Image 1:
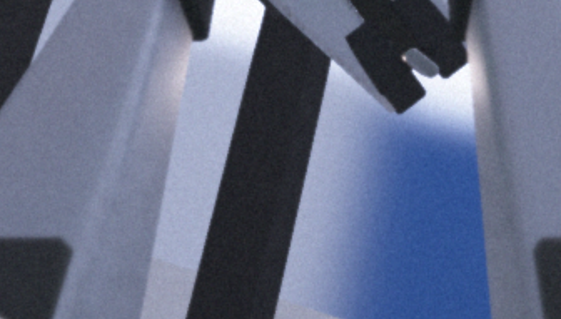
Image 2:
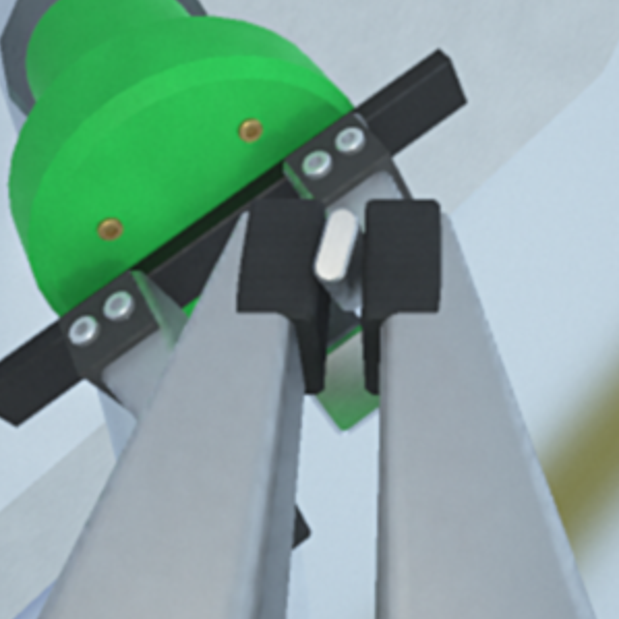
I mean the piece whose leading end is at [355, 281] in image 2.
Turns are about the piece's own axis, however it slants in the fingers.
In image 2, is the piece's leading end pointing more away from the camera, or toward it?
Away
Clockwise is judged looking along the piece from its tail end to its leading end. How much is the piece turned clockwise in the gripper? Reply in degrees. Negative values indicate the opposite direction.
15
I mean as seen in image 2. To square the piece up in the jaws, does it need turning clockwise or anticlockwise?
Anticlockwise
